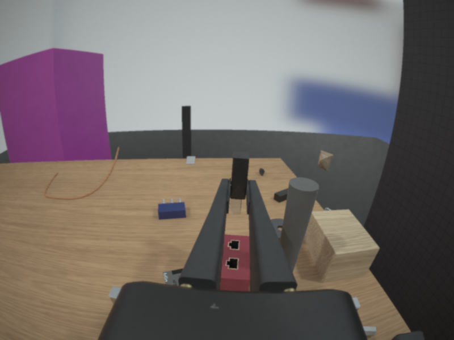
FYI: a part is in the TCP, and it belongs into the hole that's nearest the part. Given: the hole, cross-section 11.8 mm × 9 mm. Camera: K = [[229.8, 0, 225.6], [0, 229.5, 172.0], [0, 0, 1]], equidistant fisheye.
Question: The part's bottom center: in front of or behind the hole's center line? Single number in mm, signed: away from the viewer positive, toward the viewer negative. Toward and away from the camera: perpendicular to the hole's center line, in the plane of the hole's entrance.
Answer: 1
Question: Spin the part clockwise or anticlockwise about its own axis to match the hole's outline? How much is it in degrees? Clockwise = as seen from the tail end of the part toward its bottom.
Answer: Can't tell exactly from this view: somewhere between 20° clockwise and 9° anticlockwise. I'd look again from closer, or from another side.
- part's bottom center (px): (236, 210)
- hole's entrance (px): (234, 244)
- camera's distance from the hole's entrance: 21.4 cm
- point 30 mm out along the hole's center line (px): (236, 218)
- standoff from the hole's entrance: 38 mm
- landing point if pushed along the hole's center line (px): (233, 244)
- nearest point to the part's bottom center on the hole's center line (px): (237, 211)
